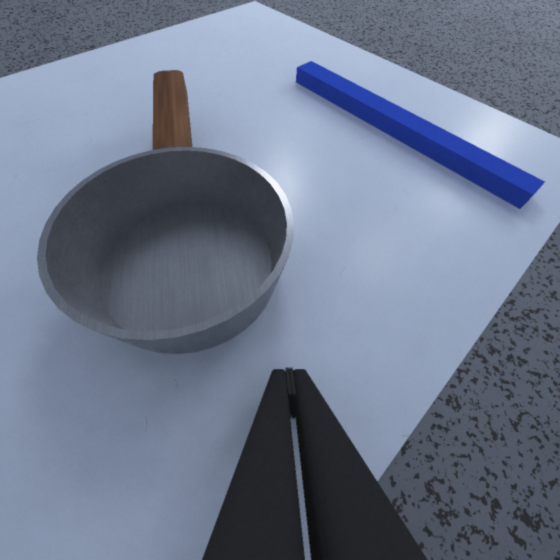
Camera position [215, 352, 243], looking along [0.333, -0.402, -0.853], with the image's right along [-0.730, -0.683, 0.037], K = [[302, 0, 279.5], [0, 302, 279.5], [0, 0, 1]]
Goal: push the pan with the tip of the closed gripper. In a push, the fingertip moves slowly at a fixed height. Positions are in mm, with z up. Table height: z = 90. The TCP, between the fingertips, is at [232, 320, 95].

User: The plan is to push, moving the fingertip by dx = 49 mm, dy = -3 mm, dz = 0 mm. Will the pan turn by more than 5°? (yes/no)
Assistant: no
